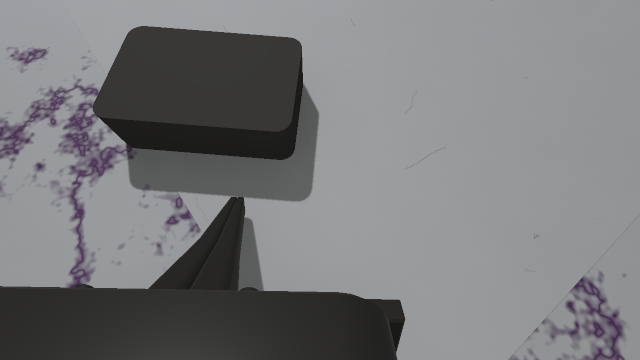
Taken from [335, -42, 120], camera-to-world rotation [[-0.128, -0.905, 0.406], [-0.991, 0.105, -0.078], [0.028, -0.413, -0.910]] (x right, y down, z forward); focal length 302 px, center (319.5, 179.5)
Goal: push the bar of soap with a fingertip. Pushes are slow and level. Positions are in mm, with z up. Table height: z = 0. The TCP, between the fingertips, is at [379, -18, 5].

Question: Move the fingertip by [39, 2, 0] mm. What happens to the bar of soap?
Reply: It slides, and turns counterclockwise by about 5° (seen from above).
